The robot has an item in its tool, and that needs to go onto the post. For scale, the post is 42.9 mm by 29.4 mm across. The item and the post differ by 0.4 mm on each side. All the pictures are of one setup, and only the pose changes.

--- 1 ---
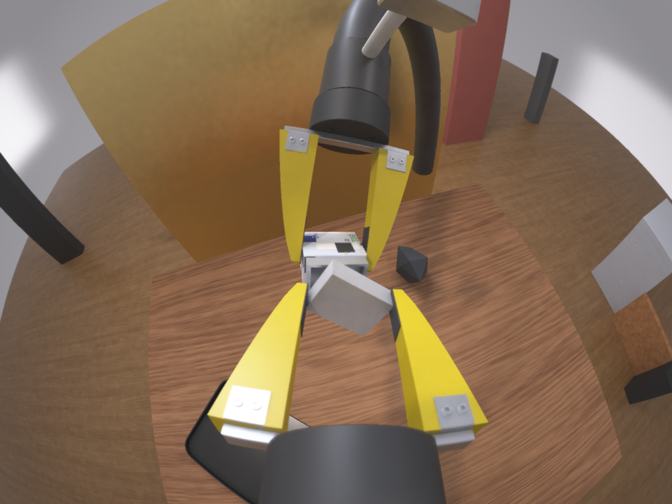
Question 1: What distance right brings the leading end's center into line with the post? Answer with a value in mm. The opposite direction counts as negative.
-6
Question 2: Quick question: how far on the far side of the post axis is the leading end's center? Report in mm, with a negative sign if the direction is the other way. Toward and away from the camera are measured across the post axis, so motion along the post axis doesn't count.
+4
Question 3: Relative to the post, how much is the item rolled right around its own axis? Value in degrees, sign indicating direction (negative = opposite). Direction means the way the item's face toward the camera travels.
+28
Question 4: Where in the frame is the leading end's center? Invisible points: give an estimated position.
(349, 291)
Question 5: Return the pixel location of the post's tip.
(337, 282)

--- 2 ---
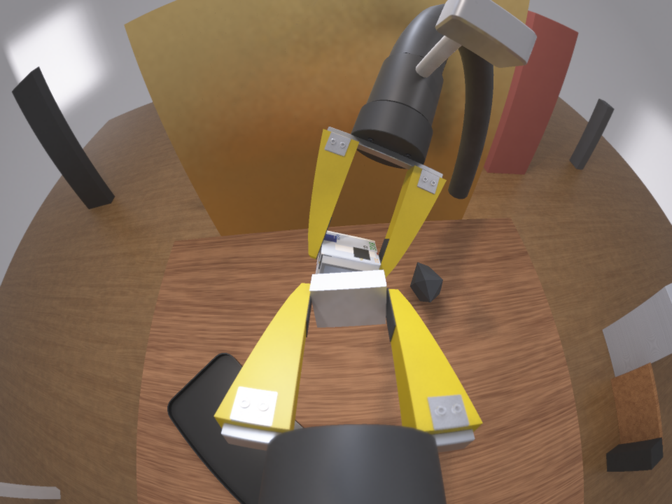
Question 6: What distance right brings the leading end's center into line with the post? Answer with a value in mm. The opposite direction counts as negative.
-2
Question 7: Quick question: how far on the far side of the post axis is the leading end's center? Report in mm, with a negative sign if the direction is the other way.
-4
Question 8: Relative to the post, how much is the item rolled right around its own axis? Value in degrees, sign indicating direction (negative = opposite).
-18
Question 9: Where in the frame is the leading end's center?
(349, 291)
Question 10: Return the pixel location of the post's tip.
(346, 285)

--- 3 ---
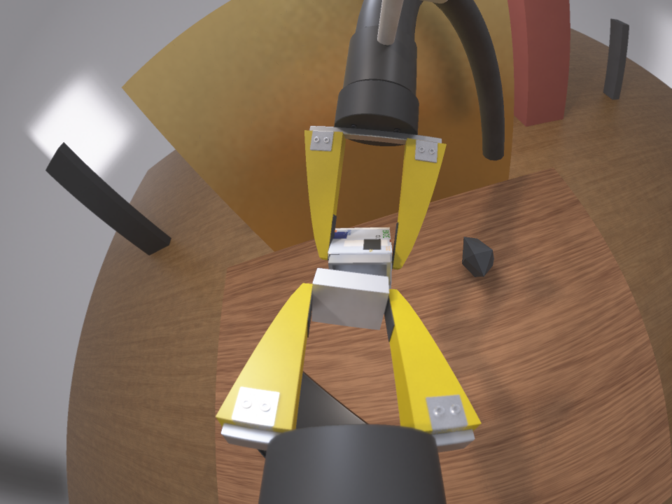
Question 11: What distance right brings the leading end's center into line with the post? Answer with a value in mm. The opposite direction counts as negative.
+6
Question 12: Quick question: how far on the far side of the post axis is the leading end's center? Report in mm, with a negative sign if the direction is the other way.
+4
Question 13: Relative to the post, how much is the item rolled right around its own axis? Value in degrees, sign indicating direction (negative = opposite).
+9
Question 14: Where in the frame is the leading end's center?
(350, 291)
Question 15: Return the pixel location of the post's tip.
(359, 280)

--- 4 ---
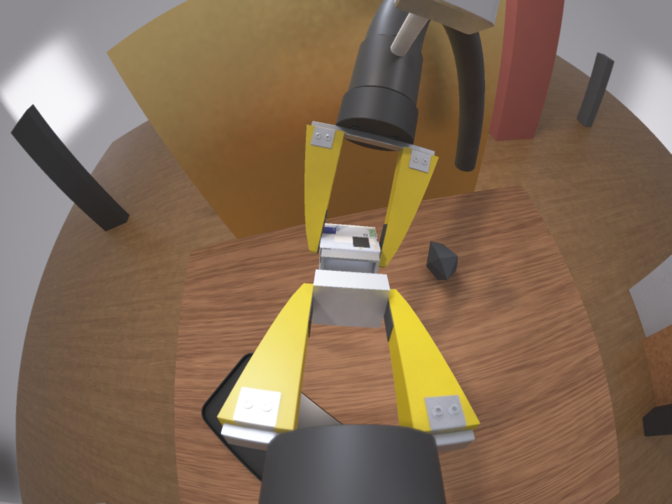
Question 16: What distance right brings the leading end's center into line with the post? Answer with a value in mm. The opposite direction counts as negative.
0
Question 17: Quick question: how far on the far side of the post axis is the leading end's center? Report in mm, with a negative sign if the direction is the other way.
0
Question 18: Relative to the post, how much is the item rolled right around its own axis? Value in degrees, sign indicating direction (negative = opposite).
0
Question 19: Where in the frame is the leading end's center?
(349, 291)
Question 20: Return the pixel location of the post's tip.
(348, 275)

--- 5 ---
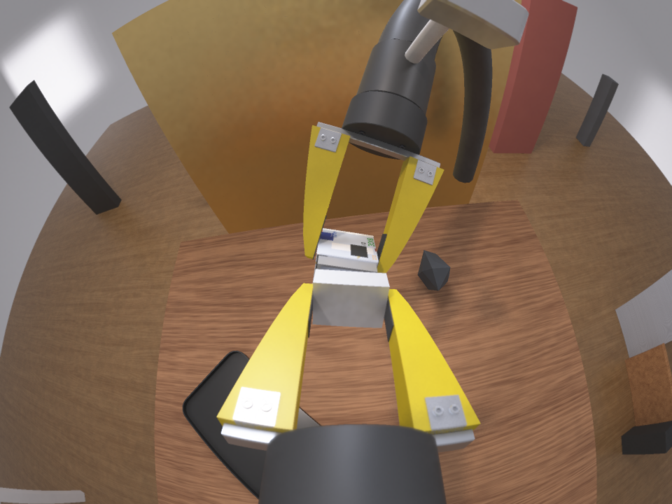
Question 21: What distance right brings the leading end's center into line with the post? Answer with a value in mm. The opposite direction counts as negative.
-3
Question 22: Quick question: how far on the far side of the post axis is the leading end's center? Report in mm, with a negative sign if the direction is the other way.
-2
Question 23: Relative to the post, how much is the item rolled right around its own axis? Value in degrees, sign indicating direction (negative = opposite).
-6
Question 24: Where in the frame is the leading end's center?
(349, 292)
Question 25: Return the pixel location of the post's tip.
(344, 284)
